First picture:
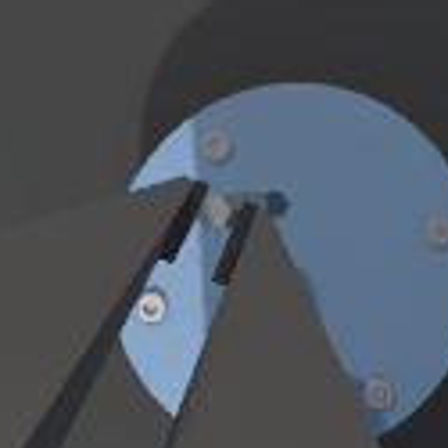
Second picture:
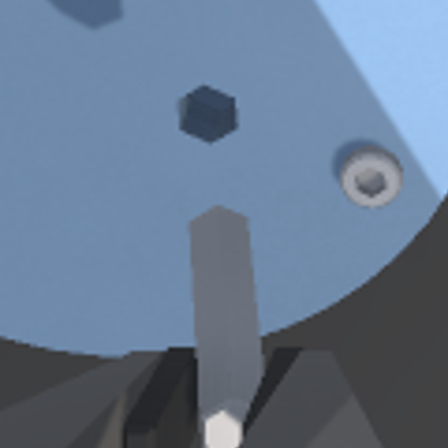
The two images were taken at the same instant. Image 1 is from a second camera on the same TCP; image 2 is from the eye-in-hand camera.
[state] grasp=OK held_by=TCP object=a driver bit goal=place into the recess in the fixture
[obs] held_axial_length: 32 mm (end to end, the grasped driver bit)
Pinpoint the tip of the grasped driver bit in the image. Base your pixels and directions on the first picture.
[253, 205]
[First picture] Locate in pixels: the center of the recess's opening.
[274, 205]
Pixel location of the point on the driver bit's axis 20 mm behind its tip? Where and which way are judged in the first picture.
[229, 209]
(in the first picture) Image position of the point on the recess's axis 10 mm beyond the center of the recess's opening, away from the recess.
[273, 210]
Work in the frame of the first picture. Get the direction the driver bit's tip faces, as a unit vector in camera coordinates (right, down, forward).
[0.07, 0.15, 0.99]
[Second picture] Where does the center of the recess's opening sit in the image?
[207, 114]
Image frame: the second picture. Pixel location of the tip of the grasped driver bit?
[219, 232]
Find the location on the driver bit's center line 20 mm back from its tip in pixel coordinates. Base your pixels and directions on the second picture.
[228, 350]
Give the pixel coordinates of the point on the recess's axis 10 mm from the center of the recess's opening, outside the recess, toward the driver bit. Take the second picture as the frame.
[192, 162]
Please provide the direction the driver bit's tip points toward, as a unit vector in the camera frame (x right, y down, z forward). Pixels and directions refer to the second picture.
[-0.19, -0.37, 0.91]
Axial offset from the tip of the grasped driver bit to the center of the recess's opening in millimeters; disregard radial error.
22.4 mm
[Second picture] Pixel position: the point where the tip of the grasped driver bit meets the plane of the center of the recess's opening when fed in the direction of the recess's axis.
[250, 117]
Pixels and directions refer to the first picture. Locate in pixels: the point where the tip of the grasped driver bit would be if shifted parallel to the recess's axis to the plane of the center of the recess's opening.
[256, 196]
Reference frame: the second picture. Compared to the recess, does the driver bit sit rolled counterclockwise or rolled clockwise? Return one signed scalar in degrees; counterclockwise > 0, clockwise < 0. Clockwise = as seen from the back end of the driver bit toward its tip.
-2
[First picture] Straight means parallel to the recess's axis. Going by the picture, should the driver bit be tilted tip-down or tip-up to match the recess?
tip-up
